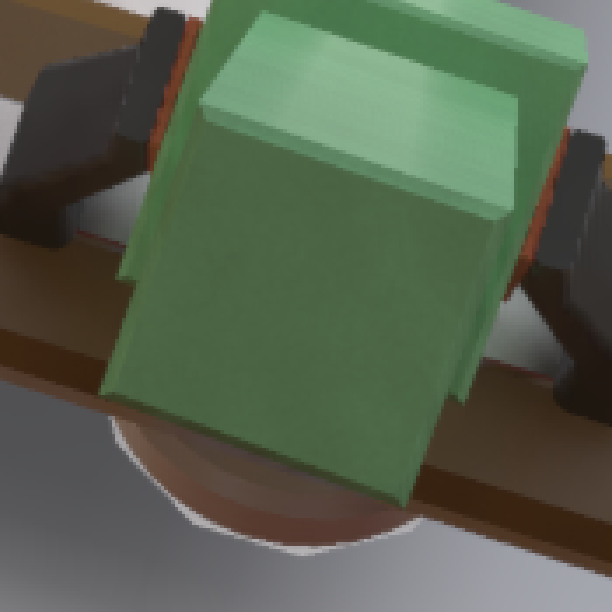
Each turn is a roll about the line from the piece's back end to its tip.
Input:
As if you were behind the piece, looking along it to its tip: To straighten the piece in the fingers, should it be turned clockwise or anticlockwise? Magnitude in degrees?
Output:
Clockwise, 3 degrees
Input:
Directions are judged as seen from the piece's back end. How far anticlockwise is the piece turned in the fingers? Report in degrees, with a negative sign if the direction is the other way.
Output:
3
